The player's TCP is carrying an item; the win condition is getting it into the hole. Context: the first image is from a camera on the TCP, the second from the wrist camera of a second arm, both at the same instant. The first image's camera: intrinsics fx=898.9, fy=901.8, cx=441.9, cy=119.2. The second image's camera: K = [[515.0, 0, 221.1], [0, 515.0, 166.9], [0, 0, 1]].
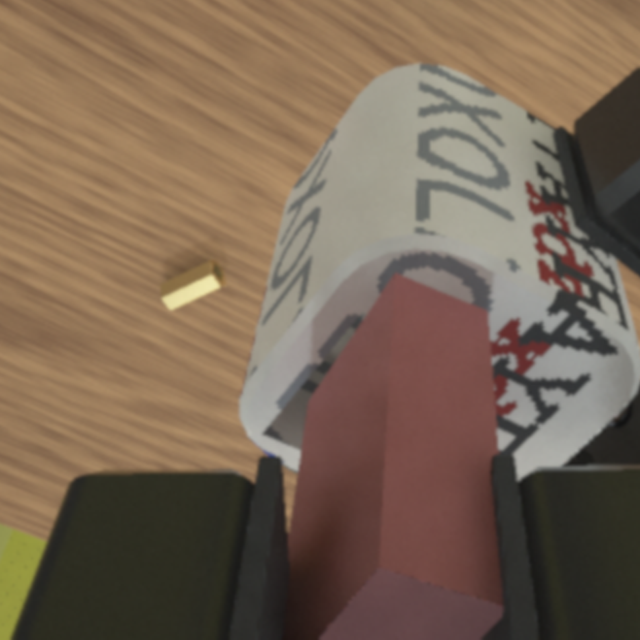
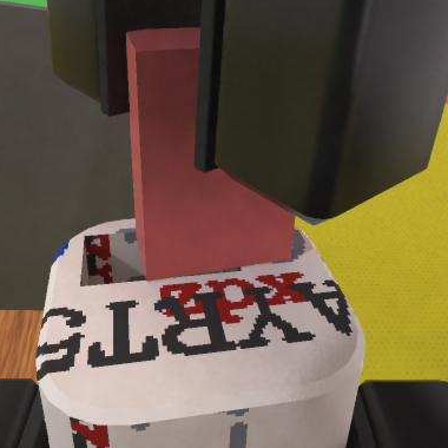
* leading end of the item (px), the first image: [395, 357]
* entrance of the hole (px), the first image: [356, 397]
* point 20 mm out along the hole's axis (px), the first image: [336, 614]
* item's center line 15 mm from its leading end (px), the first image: [387, 508]
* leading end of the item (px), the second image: [211, 247]
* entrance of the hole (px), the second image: [159, 252]
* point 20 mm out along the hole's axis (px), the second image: [154, 94]
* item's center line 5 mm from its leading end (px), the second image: [212, 213]
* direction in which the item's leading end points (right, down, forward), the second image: [-0.03, 0.89, 0.45]
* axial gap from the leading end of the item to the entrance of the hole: 0.1 mm
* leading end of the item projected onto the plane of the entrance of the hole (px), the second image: [211, 248]
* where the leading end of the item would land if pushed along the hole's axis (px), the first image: [395, 356]

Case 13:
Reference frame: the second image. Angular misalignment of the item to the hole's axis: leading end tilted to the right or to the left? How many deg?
0°

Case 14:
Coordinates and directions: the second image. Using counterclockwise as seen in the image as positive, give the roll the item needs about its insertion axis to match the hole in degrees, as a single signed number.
-5

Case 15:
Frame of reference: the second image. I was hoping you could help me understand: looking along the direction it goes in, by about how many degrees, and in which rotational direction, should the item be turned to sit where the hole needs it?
5° clockwise

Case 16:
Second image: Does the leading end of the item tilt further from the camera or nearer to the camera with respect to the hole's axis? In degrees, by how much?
0°

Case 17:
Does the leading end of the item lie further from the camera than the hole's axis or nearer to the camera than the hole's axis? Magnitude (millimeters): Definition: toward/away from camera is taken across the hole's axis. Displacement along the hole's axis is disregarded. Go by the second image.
further, 0.6 mm

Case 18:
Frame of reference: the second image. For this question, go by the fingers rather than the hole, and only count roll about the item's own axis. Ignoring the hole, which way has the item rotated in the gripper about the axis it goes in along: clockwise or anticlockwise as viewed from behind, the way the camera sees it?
clockwise

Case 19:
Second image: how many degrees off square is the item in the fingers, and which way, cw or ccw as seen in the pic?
26° cw

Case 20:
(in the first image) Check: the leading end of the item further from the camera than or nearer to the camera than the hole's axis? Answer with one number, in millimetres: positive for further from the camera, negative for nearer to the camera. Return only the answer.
-5.4

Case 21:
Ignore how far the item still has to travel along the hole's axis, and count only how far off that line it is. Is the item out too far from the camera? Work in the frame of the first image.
No

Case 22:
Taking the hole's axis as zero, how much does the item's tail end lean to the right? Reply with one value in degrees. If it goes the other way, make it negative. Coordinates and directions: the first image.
0
